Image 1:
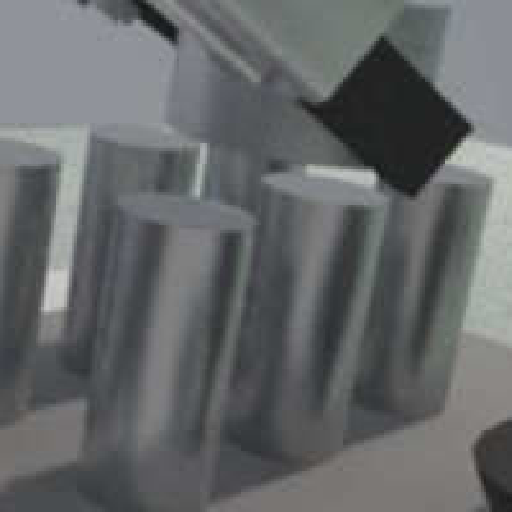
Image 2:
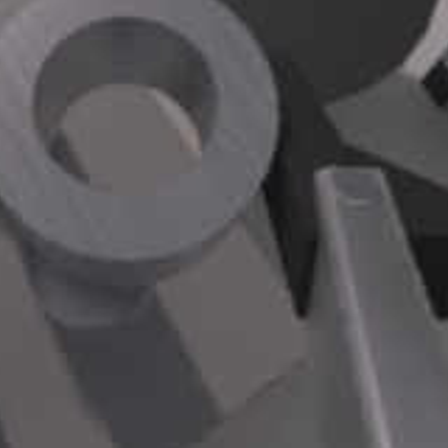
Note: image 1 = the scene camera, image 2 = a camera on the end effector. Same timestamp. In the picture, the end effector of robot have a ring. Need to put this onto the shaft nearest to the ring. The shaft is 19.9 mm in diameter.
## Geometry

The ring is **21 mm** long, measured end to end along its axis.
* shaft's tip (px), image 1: [186, 211]
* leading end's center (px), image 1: [290, 139]
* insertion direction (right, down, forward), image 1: [-0.12, 0.96, 0.24]
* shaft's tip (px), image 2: [90, 252]
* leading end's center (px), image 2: [125, 153]
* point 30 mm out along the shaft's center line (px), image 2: [77, 206]
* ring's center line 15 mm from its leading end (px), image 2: [125, 117]
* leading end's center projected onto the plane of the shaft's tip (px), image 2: [125, 177]
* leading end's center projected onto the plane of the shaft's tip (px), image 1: [275, 225]

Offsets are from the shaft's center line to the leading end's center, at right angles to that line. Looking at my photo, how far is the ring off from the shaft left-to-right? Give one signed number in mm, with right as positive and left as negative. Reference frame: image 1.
+12.4 mm

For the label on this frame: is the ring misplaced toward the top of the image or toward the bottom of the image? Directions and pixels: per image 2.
Top

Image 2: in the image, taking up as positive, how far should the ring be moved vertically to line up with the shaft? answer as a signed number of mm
-11.2 mm
